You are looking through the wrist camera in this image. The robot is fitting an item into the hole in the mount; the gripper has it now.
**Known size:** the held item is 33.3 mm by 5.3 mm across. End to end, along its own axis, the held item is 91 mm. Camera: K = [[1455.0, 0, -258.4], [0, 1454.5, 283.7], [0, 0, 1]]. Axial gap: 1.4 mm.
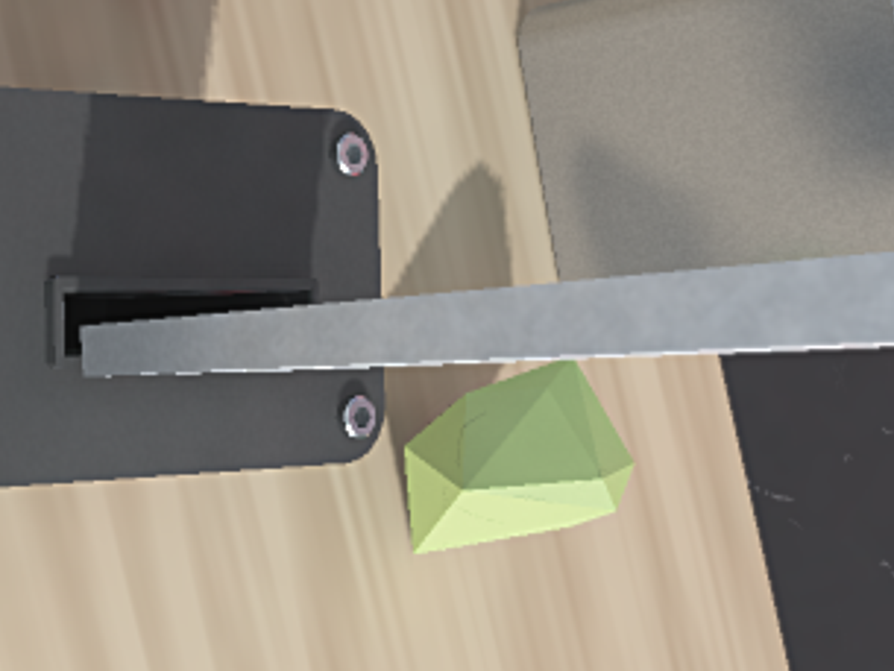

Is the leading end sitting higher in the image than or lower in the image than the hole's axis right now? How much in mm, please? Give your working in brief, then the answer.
Leading end at (203, 348), hole at (193, 321)
Gap along the axis ≈ 1.4 mm
Pushed straight in, it lands at (195, 348)
Its miss has a component of 27.5 px toward the bottom of the picture
Scale that way ≈ 9.03 px/mm
Offset = 27.5 / 9.03 = 3.0 mm
Answer: Lower, 3.0 mm
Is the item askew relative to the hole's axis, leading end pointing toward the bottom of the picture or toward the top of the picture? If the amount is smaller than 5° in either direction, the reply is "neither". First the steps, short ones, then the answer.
Leading end at (203, 348)
50 mm back along its center line: (649, 320)
If it were straight, that would be at (651, 350)
The difference has a component of 29.5 px toward the top of the picture
At about 12.71 px/mm, that's 29.5 / 12.71 = 2.3 mm
Its tail end leans asin(2.3 / 50) = 3° that way, so its leading end points toward the bottom of the picture
Answer: neither
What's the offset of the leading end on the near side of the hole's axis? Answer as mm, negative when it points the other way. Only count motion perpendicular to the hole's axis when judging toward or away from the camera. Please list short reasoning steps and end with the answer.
Leading end at (203, 348), hole at (193, 321)
Gap along the axis ≈ 1.4 mm
Pushed straight in, it lands at (195, 348)
Its miss has a component of 1.0 px to the far side
Scale that way ≈ 7.03 px/mm
Offset = 1.0 / 7.03 = 0.1 mm
Answer: -0.1
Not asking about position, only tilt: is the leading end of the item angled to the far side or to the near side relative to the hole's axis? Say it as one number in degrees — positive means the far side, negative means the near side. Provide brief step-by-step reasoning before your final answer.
Leading end at (203, 348)
50 mm back along its center line: (649, 320)
If it were straight, that would be at (651, 350)
The difference has a component of 1.1 px to the near side
At about 8.24 px/mm, that's 1.1 / 8.24 = 0.1 mm
Its tail end leans asin(0.1 / 50) = 0° that way
Answer: 0
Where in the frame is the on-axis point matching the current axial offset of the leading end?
(202, 321)
